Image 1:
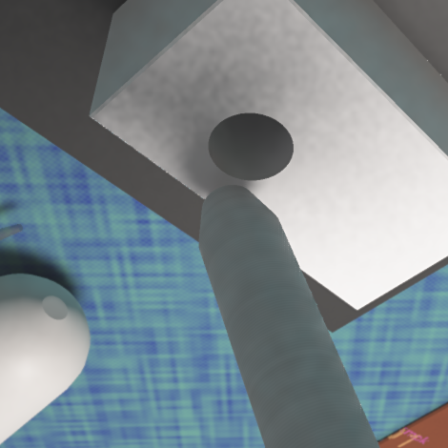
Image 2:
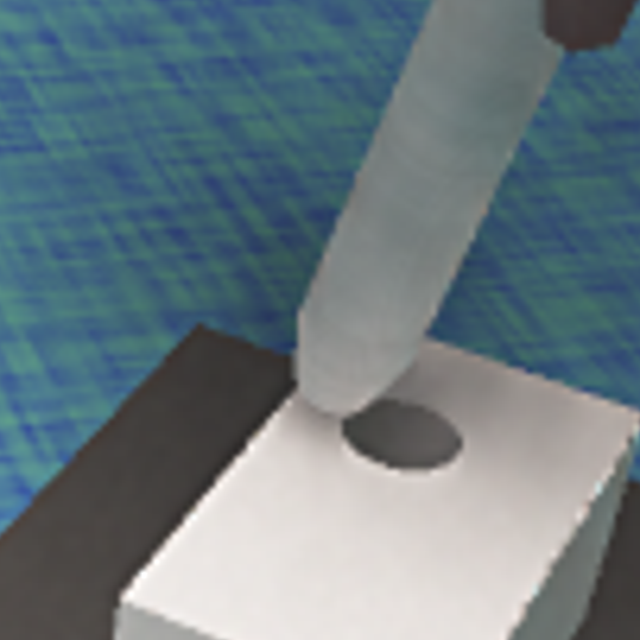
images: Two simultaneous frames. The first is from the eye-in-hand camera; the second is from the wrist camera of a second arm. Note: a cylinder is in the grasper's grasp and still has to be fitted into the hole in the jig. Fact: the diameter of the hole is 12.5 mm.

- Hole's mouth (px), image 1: (251, 148)
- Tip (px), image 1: (228, 206)
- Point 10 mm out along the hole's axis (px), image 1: (250, 193)
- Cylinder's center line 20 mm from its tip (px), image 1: (264, 299)
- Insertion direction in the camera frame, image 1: [-0.08, -0.74, 0.67]
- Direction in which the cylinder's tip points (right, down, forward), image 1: [-0.34, -0.69, 0.64]
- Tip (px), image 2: (333, 384)
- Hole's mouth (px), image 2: (401, 435)
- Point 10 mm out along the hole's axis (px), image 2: (420, 354)
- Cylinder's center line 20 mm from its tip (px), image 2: (396, 248)
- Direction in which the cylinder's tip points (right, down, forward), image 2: [-0.18, 0.56, 0.81]
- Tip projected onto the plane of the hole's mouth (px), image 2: (325, 423)
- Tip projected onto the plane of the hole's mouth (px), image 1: (229, 184)

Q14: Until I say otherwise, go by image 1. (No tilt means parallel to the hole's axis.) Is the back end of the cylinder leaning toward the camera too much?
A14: Yes

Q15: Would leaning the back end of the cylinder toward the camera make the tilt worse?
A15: Yes

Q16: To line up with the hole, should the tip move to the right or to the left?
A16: Right

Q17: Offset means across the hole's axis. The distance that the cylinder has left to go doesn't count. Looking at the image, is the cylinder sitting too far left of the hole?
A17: Yes

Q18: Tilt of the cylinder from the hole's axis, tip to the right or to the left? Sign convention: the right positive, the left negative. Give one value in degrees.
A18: -15

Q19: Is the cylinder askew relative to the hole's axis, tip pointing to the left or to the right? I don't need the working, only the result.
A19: Left

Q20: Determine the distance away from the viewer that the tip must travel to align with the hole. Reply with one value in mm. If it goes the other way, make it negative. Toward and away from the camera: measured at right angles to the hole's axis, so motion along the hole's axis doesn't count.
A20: -7
